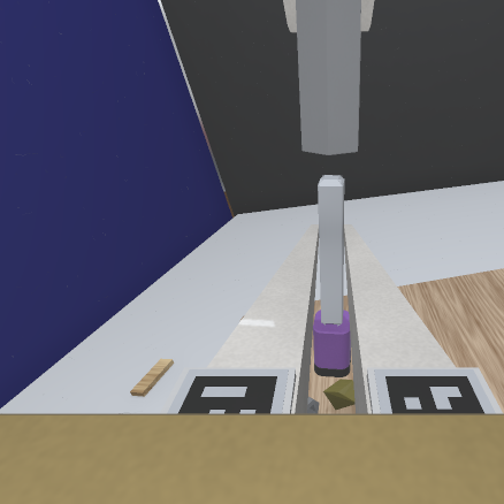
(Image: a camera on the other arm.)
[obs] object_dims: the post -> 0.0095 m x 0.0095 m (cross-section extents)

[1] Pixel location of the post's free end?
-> [331, 177]

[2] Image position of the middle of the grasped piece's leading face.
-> [331, 148]

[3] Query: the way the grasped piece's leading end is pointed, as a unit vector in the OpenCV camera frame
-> [0.01, 0.90, 0.44]

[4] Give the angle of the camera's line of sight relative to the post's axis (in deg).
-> 72.9°

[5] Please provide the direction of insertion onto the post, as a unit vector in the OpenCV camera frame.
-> [0.01, 0.90, 0.44]

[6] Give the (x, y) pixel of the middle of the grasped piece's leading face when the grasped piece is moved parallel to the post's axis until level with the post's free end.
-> [331, 177]

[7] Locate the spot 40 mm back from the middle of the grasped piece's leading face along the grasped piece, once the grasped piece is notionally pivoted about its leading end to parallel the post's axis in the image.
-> [330, 21]
